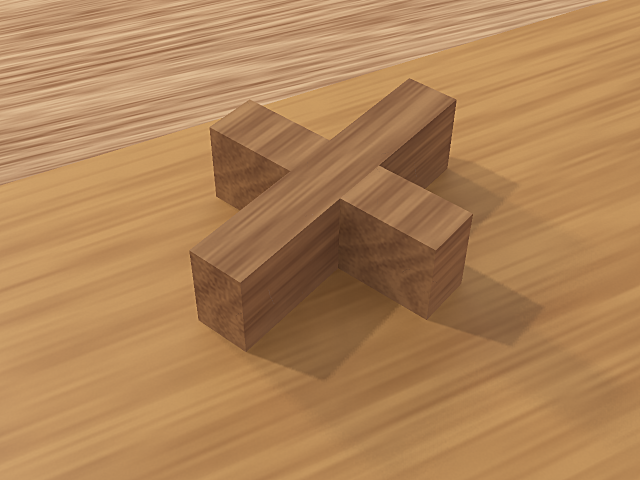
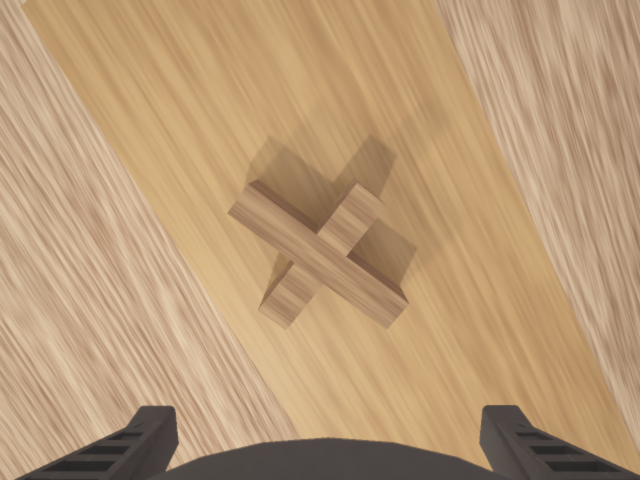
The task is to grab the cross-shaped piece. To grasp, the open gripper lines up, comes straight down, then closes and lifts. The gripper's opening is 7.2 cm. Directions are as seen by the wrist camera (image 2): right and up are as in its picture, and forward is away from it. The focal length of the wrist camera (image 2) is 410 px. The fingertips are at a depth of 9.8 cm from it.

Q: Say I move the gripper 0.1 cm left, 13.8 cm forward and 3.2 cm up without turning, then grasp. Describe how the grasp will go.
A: The fingers miss it, and close on air.
